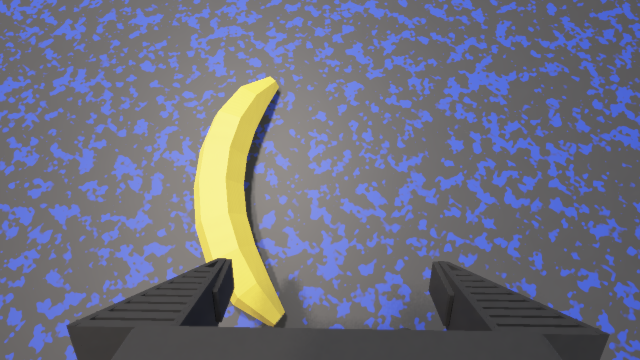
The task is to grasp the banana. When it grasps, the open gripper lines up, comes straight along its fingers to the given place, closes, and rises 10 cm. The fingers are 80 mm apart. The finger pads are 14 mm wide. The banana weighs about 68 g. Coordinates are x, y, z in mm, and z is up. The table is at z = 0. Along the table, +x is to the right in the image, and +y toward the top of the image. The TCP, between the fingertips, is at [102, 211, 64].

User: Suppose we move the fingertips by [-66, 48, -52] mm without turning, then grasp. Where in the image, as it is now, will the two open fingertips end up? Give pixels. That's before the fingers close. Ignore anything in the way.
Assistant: [151, 196] and [285, 197]

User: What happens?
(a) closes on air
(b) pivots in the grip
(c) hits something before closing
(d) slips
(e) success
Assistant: e
